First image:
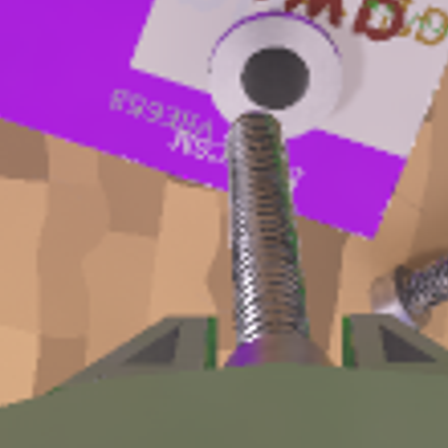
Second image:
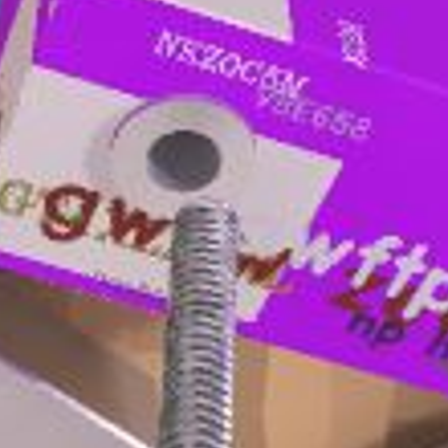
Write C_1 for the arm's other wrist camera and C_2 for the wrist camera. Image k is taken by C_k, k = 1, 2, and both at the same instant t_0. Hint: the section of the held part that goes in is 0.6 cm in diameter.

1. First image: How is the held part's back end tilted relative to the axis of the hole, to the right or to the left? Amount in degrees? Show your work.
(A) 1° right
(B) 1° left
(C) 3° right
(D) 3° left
Leading end at (255, 137)
30 mm back along its center line: (272, 327)
If it were straight, that would be at (250, 362)
The difference has a component of 21.0 px to the right
At about 12.68 px/mm, that's 21.0 / 12.68 = 1.7 mm
Its back end leans asin(1.7 / 30) = 3° that way, so its leading end points to the left
Answer: C
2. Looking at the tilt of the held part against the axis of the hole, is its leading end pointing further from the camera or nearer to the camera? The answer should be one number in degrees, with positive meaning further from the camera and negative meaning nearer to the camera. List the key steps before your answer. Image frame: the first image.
If it were straight, the held part would be seen about 33° from end-on
It's seen about 28° from end-on
Its back end leans 33 - 28 = 5° nearer to the camera, so its leading end points further from the camera
Answer: 5
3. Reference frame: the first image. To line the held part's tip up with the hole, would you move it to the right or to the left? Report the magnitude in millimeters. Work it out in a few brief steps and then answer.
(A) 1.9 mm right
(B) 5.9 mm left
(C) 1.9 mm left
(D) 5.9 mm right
Leading end at (255, 137), hole at (275, 78)
Gap along the axis ≈ 9.6 mm
Pushed straight in, it lands at (257, 82)
Its miss has a component of 18.2 px to the left
Scale that way ≈ 9.52 px/mm
Offset = 18.2 / 9.52 = 1.9 mm
Answer: A
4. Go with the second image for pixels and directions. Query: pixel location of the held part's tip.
(206, 220)
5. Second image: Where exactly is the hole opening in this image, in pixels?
(183, 162)
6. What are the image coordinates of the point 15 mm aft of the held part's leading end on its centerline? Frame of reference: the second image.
(199, 343)
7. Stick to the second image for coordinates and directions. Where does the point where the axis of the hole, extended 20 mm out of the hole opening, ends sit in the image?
(186, 298)
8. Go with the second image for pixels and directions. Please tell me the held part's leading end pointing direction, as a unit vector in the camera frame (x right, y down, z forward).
[0.09, -0.74, 0.67]
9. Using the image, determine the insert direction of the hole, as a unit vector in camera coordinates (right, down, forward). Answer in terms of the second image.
[0.04, -0.67, 0.74]
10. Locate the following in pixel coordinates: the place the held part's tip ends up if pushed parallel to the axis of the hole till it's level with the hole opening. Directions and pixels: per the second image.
(203, 157)
